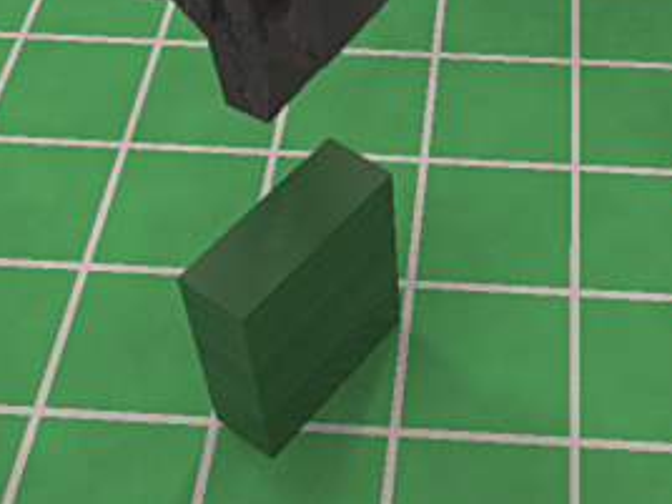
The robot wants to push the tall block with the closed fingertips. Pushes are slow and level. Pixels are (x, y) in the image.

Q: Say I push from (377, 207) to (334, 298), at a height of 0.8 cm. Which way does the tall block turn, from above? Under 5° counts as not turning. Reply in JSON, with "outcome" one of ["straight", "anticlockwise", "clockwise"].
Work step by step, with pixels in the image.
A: In the image, it goes mostly down.
The center of mass is at (300, 301). Projected to the push's height, it's at (308, 350).
The push's line passes through the center of mass.
Pushing down, through the center of mass, slides it with almost no turn.
Answer: {"outcome": "straight"}
